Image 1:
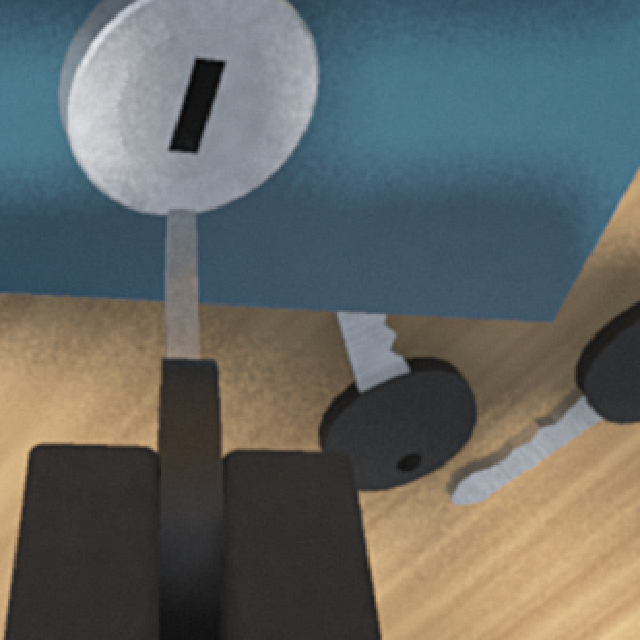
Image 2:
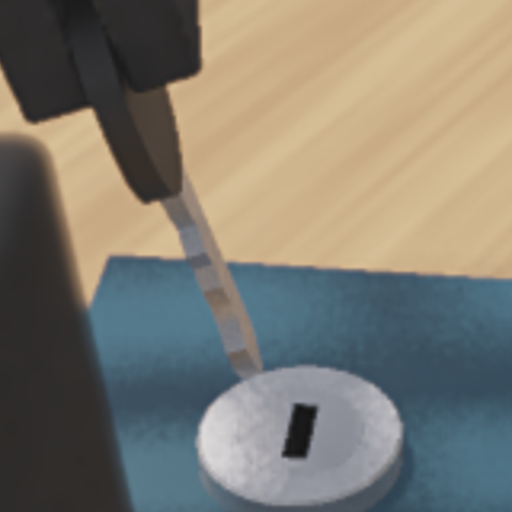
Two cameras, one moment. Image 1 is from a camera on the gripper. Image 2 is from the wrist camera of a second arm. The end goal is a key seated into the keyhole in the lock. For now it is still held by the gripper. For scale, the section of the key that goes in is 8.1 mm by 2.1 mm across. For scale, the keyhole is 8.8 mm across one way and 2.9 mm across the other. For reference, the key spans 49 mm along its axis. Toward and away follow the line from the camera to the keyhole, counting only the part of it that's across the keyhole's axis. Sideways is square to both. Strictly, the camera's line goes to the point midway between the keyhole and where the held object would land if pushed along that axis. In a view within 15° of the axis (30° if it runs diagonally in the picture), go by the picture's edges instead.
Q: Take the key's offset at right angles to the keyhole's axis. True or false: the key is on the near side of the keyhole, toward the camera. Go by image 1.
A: False
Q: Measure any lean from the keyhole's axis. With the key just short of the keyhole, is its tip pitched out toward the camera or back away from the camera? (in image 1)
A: Back away from the camera
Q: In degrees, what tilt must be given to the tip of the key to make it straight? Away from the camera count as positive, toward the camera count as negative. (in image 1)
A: -10°
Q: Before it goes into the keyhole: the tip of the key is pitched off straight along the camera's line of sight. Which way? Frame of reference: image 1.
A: Away from the lens
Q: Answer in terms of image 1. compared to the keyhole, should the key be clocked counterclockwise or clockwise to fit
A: clockwise
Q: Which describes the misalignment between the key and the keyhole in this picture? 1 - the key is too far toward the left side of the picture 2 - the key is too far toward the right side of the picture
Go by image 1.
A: 1
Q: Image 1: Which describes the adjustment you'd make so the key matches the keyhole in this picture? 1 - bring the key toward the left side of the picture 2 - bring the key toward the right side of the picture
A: 2
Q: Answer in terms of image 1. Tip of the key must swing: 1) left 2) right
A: 1
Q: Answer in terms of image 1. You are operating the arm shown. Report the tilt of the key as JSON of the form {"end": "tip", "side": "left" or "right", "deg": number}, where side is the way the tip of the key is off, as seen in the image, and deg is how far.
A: {"end": "tip", "side": "right", "deg": 12}
